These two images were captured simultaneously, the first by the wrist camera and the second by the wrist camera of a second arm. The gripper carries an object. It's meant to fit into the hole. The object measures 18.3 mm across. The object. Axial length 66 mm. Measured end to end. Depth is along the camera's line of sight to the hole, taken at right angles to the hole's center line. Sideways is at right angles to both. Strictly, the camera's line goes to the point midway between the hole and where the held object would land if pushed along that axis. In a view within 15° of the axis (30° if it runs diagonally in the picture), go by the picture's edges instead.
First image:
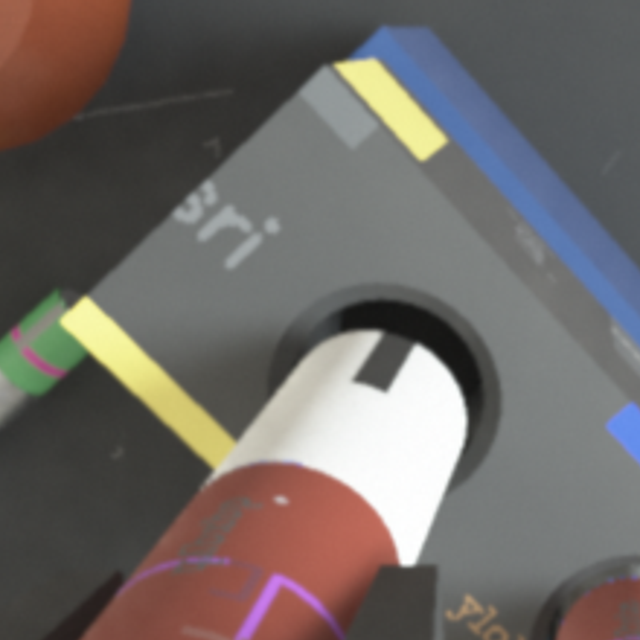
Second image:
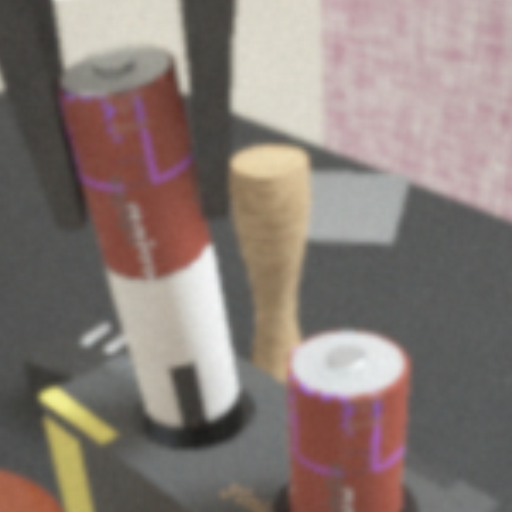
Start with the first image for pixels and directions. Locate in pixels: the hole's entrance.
x=385, y=398

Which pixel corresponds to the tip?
x=377, y=415

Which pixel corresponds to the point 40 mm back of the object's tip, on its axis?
x=268, y=602

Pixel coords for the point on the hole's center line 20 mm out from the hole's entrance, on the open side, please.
x=356, y=452

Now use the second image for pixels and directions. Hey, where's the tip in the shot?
x=190, y=394

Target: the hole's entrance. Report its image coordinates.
x=194, y=411

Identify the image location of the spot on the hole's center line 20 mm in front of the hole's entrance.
x=184, y=325

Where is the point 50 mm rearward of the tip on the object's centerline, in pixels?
x=136, y=161

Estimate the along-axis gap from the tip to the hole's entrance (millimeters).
4.7 mm

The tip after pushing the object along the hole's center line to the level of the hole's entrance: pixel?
x=192, y=413

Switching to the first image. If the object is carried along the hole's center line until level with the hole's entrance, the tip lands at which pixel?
x=383, y=404

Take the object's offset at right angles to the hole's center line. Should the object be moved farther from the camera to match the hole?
No

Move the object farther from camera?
No

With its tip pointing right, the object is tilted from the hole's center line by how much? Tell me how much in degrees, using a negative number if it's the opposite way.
+0.8

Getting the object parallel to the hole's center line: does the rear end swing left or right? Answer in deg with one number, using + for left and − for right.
-0.8

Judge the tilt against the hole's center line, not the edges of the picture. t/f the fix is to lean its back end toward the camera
true

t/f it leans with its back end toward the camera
false

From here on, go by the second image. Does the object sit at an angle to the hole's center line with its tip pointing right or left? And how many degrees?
Right, 5.0°

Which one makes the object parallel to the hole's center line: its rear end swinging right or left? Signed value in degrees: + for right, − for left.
+5.0
